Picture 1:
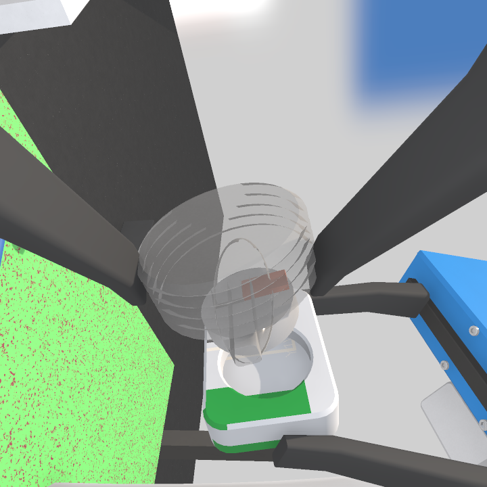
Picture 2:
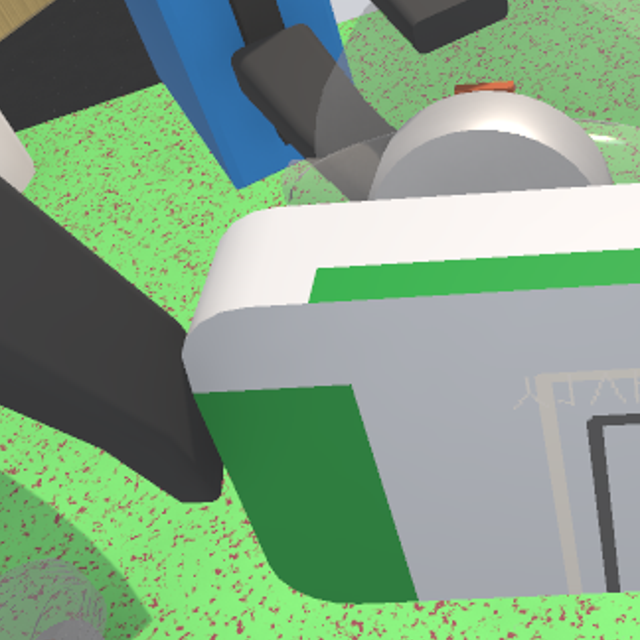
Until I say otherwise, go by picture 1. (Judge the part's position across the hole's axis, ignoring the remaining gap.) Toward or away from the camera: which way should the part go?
Away from the camera
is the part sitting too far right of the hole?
no
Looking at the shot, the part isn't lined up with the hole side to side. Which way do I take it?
Right
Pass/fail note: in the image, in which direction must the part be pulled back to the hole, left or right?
Right
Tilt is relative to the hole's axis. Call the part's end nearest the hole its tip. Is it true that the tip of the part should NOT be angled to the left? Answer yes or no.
no
